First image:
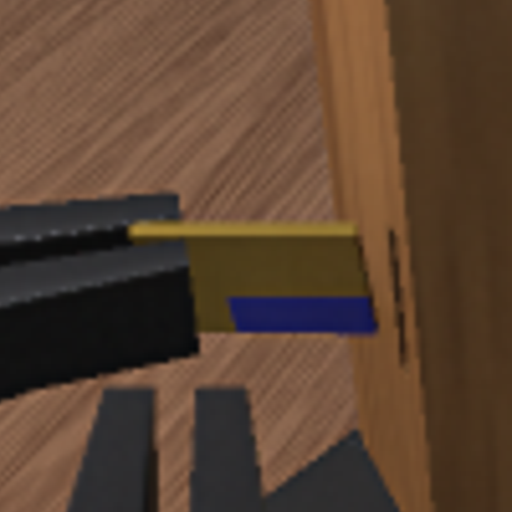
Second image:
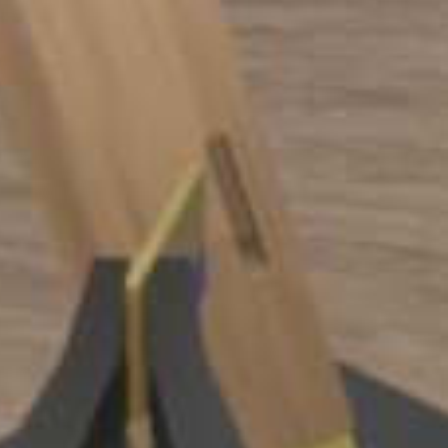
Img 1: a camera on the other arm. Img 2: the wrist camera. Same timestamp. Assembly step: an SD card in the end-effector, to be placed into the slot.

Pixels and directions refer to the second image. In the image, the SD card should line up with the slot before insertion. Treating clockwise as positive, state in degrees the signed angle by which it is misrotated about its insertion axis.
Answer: +17.1°
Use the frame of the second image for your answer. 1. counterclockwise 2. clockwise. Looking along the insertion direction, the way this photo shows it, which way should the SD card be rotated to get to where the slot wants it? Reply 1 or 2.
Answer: 1
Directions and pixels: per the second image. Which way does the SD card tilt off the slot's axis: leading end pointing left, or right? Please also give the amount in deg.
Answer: 26.4° right
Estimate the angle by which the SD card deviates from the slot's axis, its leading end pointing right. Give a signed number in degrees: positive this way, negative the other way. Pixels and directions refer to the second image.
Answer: 26.4
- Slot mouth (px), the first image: [398, 303]
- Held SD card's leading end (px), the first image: [367, 280]
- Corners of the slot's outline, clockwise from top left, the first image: [386, 221], [395, 235], [409, 380], [400, 366]
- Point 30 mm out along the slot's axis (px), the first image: [190, 361]
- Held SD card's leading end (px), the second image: [199, 227]
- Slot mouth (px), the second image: [237, 207]
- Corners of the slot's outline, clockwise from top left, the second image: [202, 141], [225, 133], [270, 269], [249, 277]
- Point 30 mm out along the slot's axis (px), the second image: [278, 299]
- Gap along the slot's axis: 2.1 mm
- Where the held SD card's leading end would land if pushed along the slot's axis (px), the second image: [196, 221]
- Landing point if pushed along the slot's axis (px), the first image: [381, 276]
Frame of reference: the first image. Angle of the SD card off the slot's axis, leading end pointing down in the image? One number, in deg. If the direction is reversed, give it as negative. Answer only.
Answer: 15.9
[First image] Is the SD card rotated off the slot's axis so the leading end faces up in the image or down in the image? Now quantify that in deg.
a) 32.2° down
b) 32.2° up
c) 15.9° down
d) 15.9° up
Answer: c
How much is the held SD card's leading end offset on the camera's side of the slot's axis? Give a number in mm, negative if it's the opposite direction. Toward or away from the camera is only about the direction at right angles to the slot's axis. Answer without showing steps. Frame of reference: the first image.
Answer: -5.3
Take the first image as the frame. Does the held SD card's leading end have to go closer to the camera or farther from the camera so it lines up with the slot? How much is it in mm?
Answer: 5.3 mm closer
